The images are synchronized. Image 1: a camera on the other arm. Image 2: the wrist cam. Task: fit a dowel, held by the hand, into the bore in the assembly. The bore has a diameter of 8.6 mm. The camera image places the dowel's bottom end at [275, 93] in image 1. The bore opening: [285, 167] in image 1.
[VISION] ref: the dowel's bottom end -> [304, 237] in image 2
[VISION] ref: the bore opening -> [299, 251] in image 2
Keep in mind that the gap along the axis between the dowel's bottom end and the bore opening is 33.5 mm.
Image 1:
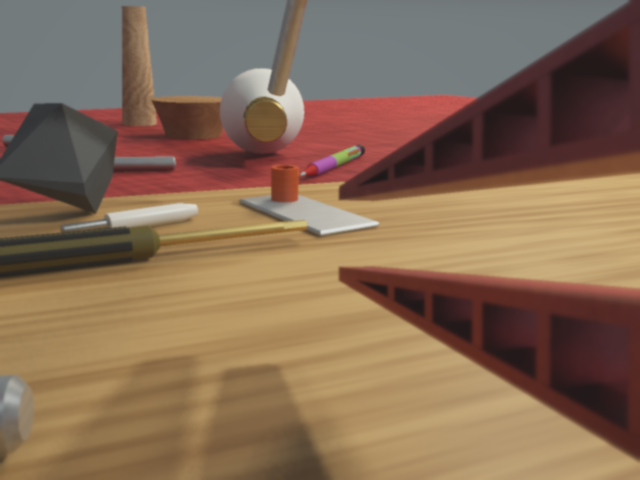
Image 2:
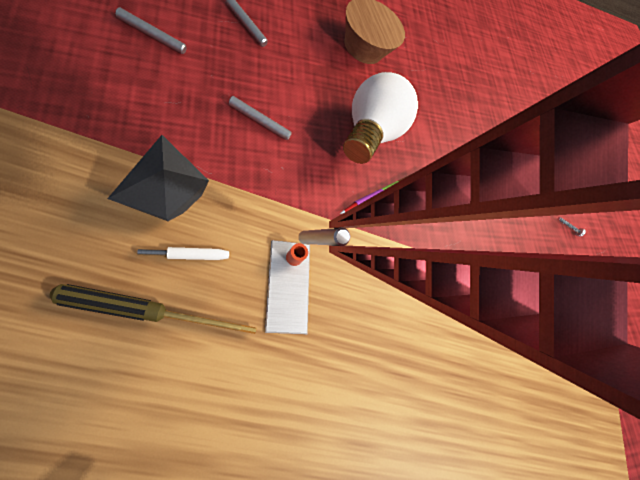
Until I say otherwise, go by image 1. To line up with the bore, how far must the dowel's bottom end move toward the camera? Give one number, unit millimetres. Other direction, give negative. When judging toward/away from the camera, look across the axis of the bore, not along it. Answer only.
-4.6
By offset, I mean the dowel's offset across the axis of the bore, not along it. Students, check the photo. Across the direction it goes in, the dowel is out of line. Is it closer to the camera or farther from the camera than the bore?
Closer
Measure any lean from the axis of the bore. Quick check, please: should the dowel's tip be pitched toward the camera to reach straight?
Yes
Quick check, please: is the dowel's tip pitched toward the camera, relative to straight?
No
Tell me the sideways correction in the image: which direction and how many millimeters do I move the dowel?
Right, 4.5 mm
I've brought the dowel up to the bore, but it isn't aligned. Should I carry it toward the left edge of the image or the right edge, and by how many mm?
The right edge, 4.5 mm
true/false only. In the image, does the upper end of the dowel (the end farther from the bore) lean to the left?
false
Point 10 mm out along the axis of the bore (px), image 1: [285, 145]
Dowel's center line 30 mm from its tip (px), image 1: [291, 26]
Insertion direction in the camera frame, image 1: [-0.02, 0.96, 0.28]
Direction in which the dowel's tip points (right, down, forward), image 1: [-0.25, 0.84, 0.48]
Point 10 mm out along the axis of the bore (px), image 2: [303, 247]
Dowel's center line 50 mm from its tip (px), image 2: [337, 236]
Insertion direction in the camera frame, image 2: [-0.32, 0.32, 0.89]
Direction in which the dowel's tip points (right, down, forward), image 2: [-0.35, 0.00, 0.94]
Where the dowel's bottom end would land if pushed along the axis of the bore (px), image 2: [290, 252]
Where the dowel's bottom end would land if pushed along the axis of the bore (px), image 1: [275, 168]
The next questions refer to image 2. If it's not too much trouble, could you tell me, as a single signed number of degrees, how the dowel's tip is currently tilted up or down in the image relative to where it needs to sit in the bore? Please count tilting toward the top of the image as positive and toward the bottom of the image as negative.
+18°
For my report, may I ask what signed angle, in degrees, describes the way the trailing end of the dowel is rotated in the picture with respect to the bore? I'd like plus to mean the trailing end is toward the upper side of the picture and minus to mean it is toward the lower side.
-18°
